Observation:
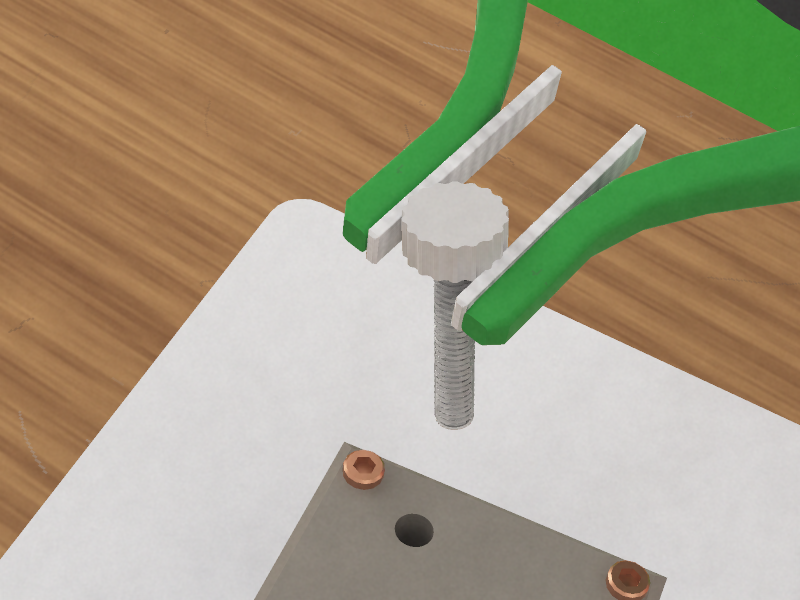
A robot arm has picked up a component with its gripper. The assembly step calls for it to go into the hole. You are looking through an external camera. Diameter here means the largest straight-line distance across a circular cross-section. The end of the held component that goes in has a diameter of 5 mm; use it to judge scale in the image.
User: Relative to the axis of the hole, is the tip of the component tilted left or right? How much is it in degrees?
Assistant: right, 10°

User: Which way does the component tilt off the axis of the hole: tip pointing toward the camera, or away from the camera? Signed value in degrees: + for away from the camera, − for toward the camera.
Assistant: -5

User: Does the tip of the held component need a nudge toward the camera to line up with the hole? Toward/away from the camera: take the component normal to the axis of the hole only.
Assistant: no

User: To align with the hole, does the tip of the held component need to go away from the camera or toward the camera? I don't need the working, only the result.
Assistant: away

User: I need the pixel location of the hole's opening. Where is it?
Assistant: (414, 530)

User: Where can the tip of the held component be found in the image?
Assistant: (454, 416)

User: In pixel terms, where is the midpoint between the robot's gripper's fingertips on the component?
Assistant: (413, 282)

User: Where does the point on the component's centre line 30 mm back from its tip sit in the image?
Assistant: (455, 229)

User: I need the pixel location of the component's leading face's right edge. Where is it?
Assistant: (473, 419)

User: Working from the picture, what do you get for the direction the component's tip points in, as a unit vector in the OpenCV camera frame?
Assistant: [0.02, 0.75, 0.66]

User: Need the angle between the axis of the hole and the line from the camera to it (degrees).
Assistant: 34°

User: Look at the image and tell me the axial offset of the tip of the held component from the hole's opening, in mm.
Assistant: 46.3 mm

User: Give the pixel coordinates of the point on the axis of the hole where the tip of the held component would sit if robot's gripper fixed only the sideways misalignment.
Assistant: (462, 334)
